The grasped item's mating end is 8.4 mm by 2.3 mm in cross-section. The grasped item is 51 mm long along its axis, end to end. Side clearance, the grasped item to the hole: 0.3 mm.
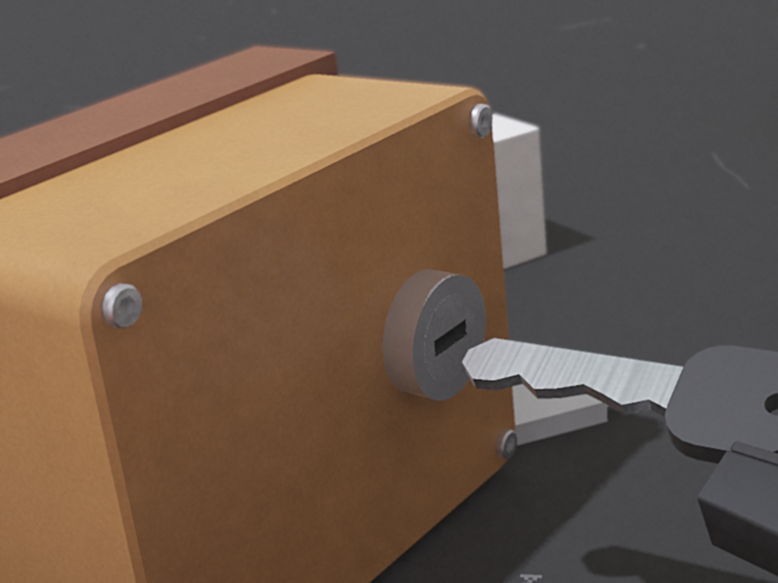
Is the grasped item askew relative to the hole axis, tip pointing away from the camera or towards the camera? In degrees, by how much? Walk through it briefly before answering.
If it were straight, the grasped item would be seen about 58° from end-on
It's seen about 63° from end-on
Its back end leans 63 - 58 = 5° away from the camera, so its tip points towards the camera
So: Towards, 5 degrees
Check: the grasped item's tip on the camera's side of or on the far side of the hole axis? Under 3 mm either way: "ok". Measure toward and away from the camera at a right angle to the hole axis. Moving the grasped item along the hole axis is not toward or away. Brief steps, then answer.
Tip at (467, 360), hole at (450, 337)
Gap along the axis ≈ 9.3 mm
Pushed straight in, it lands at (418, 349)
Its miss has a component of 29.1 px towards the camera
Scale that way ≈ 3.47 px/mm
Offset = 29.1 / 3.47 = 8.4 mm
So: Camera's side
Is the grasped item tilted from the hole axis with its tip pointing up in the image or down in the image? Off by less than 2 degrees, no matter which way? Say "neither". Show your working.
Tip at (467, 360)
30 mm back along its center line: (656, 391)
If it were straight, that would be at (647, 402)
The difference has a component of 12.9 px up in the image
At about 7.18 px/mm, that's 12.9 / 7.18 = 1.8 mm
Its back end leans asin(1.8 / 30) = 3° that way, so its tip points down in the image
So: Down
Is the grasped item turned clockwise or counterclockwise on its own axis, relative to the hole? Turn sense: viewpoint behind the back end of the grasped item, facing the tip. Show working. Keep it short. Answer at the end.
Across its tip, its midline runs from (464, 366) to (470, 354)
Matched to the hole, that would run from (463, 364) to (471, 357)
So it's rolled about 22° counterclockwise
So: Counterclockwise
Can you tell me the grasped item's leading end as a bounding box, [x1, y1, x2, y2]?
[462, 349, 472, 372]
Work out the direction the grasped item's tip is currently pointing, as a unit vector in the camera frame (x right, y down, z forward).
[-0.85, -0.12, 0.51]
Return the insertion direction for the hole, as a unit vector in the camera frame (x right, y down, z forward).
[-0.79, -0.16, 0.58]
